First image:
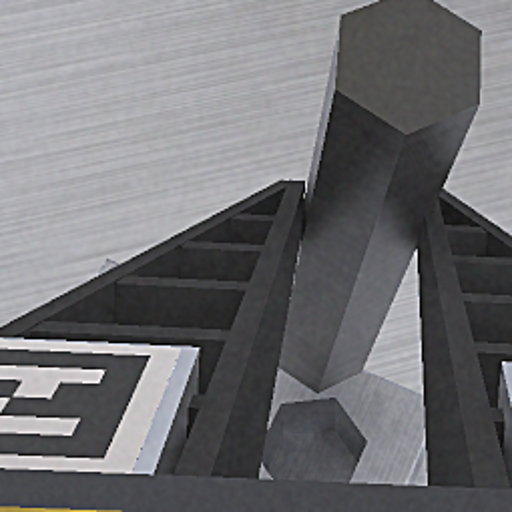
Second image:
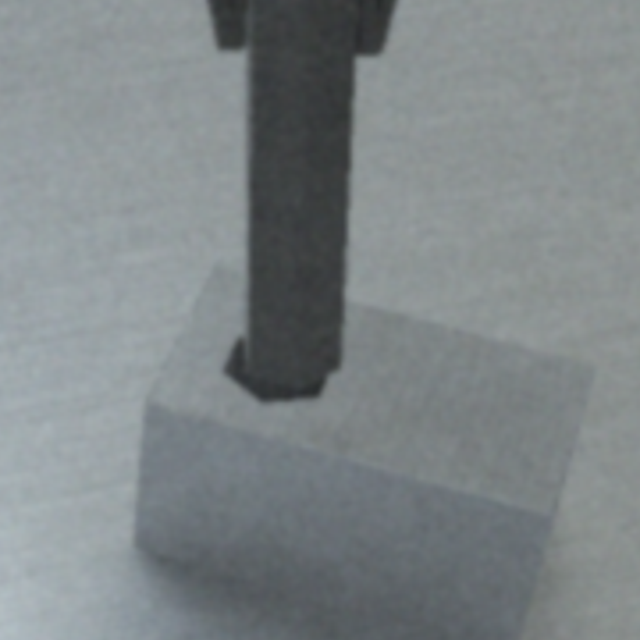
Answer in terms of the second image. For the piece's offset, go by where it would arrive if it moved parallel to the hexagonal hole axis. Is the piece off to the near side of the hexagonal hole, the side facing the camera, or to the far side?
near
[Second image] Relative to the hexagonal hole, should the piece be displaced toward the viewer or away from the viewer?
Away from the viewer
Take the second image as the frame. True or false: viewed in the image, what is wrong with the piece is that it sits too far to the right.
True
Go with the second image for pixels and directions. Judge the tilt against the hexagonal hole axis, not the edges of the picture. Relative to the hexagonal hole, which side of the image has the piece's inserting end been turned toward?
Right
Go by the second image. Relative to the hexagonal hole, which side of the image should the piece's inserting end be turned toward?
Left
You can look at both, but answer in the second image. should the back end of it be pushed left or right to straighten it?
right
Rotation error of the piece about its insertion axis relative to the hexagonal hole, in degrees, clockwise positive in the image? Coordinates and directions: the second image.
-21
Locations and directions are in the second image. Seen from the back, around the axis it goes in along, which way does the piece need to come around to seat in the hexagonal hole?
Clockwise
